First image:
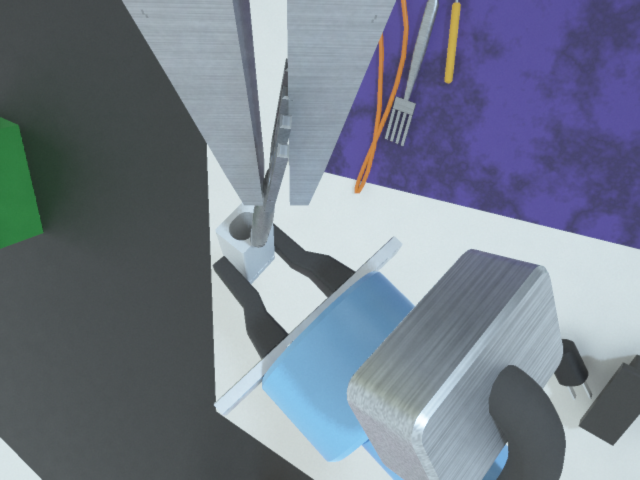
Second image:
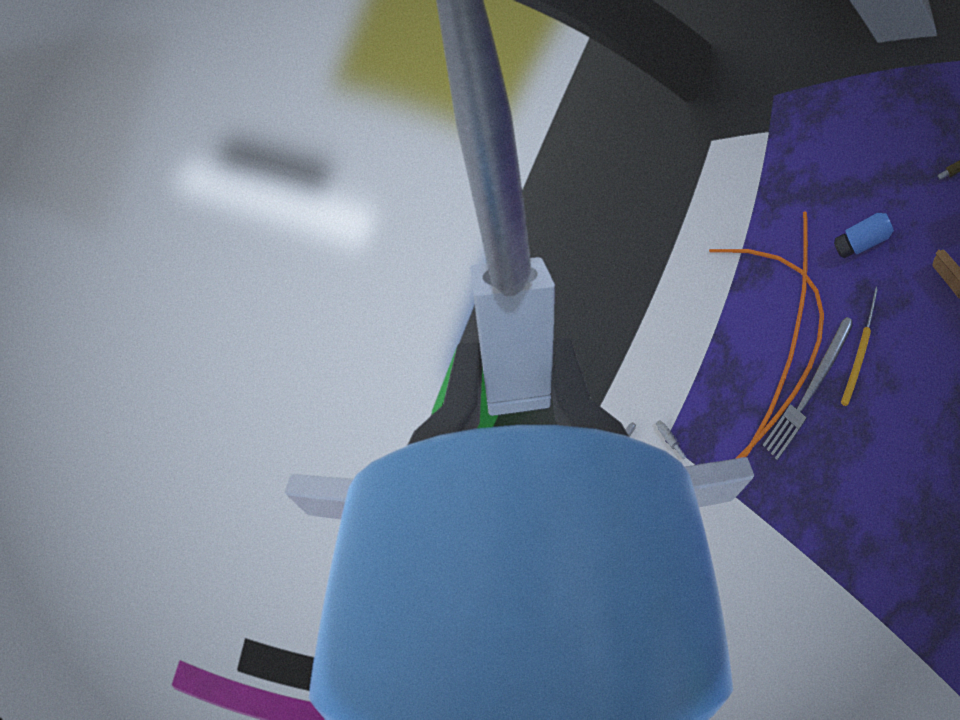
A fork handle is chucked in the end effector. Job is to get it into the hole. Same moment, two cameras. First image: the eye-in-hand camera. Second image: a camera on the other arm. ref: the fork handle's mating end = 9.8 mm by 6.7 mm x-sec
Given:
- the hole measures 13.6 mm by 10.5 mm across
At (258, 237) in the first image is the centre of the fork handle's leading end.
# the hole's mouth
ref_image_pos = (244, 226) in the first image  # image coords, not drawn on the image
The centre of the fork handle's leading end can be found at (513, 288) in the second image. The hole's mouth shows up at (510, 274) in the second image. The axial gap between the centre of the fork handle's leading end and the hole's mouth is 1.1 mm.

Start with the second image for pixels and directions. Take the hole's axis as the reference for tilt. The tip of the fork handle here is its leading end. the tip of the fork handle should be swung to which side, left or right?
left
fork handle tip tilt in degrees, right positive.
4
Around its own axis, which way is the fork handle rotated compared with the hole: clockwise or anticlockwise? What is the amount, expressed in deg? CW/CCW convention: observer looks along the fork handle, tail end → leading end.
36° anticlockwise
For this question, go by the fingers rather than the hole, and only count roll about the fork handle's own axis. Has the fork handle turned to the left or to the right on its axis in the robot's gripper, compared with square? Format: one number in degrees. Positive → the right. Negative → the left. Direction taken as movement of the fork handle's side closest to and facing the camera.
-5
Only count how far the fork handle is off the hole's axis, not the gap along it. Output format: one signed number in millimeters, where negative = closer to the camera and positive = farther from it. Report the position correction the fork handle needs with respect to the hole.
8.1
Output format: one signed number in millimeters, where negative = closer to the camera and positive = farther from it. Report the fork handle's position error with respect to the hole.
-8.1
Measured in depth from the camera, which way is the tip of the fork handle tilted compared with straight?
Away from the camera
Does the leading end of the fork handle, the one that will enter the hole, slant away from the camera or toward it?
away
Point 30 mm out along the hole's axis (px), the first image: (237, 190)
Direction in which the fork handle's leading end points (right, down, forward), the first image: [-0.17, 0.19, 0.97]
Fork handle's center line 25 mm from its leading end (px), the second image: (497, 190)
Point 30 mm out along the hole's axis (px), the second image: (501, 153)
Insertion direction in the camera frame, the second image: [0.09, 0.75, 0.66]
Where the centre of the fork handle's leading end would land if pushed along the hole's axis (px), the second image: (513, 292)
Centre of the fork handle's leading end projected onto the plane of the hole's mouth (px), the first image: (258, 238)
